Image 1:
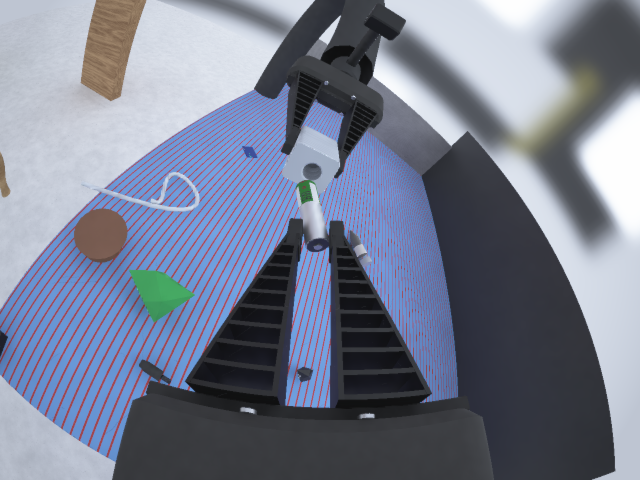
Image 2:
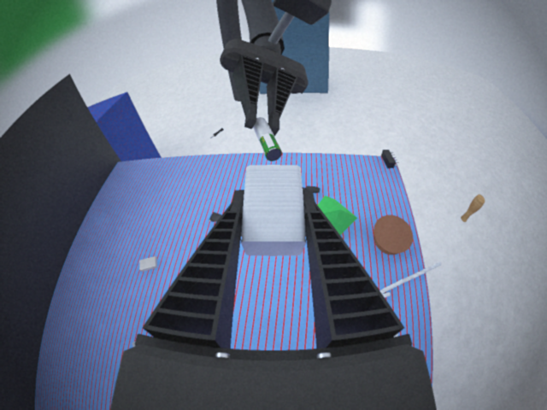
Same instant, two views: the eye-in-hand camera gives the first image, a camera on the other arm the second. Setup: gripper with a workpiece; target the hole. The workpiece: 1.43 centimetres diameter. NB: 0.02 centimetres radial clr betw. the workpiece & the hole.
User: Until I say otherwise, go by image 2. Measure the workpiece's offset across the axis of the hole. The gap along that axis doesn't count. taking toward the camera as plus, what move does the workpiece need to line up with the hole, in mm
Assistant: +1 mm
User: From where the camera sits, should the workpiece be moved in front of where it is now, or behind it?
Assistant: in front
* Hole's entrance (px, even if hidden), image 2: (270, 179)
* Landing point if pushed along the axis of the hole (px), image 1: (307, 172)
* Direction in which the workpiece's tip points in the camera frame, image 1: [-0.17, -0.80, 0.58]
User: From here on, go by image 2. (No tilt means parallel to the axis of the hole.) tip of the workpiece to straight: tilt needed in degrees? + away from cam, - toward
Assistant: +8°
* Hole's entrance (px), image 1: (311, 172)
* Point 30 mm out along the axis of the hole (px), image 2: (270, 149)
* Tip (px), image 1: (305, 187)
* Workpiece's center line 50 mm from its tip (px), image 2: (259, 123)
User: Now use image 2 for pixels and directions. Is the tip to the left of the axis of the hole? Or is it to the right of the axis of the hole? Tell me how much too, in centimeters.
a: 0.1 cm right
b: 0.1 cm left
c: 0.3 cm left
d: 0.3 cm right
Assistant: d
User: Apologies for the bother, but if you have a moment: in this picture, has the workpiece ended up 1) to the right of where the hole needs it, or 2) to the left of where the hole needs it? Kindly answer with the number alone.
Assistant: 1
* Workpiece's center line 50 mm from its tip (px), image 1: (317, 245)
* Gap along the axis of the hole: 2.5 cm
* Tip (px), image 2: (274, 155)
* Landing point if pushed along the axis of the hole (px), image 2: (274, 180)
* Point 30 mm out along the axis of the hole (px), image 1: (309, 190)
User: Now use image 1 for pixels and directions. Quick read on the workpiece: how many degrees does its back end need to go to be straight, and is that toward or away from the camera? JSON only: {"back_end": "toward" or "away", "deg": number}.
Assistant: {"back_end": "toward", "deg": 13}
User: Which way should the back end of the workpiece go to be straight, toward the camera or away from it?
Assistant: Toward the camera, by 13°.
